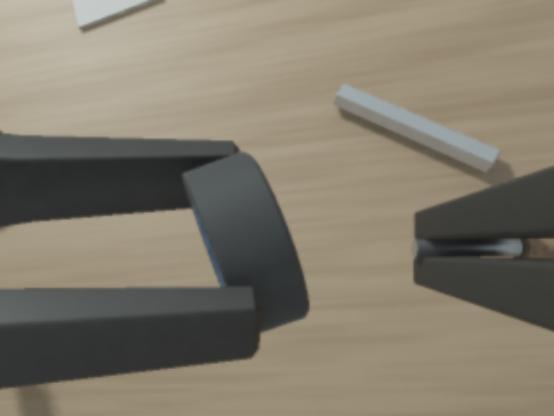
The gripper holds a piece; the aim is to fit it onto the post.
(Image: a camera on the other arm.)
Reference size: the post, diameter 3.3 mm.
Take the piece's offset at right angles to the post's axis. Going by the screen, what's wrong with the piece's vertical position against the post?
It's high

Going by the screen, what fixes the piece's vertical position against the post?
Bring it lower

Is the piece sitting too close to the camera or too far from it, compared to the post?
Too far

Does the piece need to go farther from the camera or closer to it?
Closer to the camera, by 3 mm.

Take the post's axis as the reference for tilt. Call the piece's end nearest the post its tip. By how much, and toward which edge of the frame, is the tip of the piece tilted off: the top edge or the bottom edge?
19° toward the top edge

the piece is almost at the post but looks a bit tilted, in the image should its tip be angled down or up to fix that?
its tip should be angled down.
